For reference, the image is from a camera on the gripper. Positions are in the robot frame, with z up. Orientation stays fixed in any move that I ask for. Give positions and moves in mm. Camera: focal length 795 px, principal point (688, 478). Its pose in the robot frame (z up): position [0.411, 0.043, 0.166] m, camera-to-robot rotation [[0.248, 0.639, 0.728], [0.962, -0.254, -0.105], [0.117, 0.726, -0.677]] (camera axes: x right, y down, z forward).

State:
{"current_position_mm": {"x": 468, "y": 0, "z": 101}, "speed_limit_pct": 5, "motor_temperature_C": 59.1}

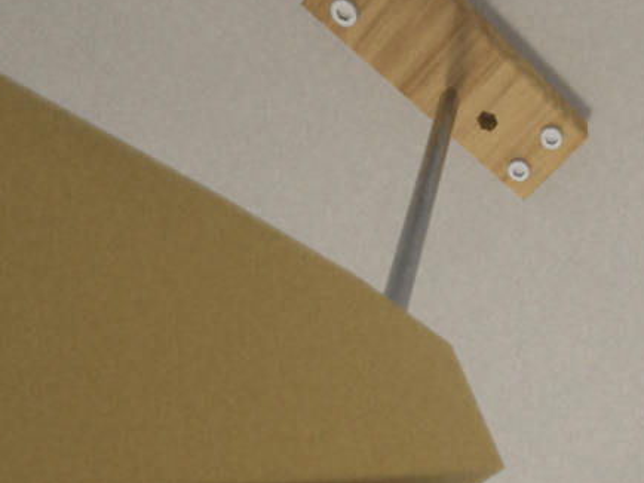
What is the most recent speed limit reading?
5%
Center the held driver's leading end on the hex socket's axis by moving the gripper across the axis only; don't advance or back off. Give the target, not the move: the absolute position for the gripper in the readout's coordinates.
{"x": 475, "y": 4, "z": 101}
